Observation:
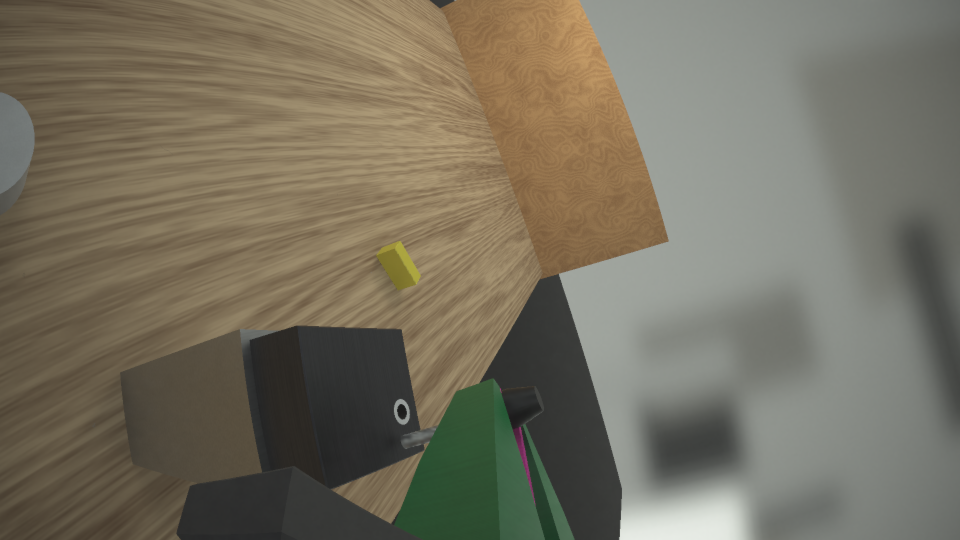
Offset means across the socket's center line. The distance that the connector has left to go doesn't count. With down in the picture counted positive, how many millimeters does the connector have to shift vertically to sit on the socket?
-9 mm
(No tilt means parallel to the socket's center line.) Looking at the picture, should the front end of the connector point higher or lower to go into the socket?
higher
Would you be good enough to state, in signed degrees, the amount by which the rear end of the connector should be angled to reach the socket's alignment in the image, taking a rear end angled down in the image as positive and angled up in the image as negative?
+10.1°
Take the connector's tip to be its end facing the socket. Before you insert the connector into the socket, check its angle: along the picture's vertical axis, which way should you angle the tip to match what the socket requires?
Up
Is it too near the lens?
Yes
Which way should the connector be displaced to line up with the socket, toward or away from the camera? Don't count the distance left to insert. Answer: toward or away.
away
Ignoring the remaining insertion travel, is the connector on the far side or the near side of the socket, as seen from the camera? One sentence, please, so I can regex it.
It is on the near side.
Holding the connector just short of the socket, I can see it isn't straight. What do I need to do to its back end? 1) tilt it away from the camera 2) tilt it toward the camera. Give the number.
2
